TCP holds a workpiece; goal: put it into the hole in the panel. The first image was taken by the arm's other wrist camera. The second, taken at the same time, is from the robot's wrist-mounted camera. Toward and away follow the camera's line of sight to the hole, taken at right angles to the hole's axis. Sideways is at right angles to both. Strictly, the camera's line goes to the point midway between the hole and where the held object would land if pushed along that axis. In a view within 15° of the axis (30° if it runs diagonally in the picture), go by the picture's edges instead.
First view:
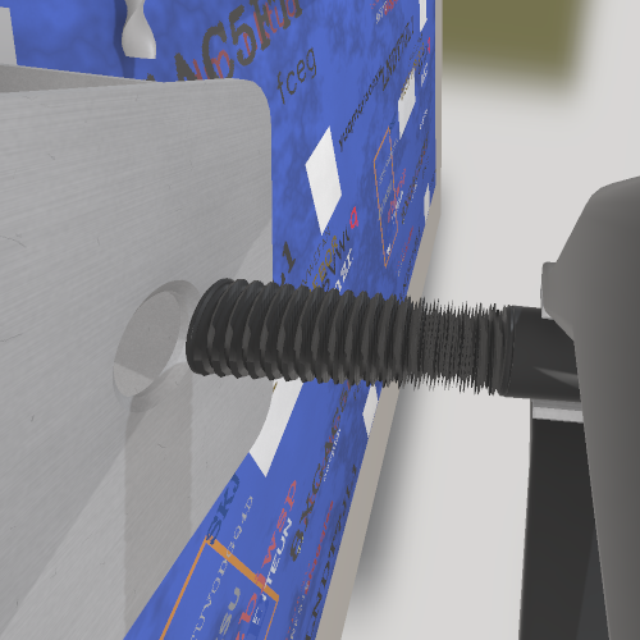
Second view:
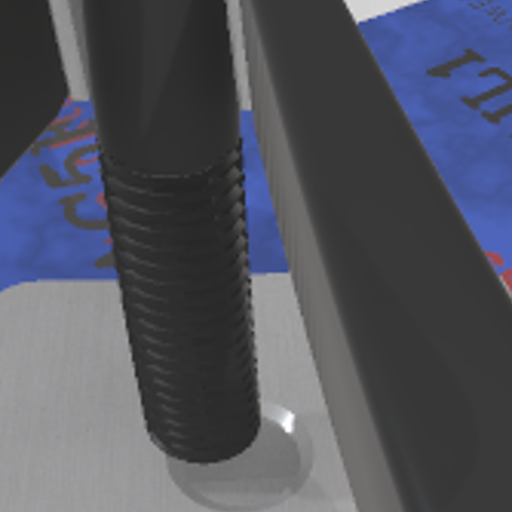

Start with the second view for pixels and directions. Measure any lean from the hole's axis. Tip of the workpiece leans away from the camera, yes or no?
No

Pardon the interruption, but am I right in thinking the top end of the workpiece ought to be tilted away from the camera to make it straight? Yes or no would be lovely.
No

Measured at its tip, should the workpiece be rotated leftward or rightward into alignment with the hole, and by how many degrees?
Rightward, 2°

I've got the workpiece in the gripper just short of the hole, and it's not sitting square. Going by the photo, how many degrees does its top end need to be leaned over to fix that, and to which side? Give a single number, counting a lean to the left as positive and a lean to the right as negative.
2°

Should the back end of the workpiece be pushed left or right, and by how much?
Left, 2°

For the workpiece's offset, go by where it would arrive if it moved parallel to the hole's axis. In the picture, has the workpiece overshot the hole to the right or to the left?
It has overshot to the left.

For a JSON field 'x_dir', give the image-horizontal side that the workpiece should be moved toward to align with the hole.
right
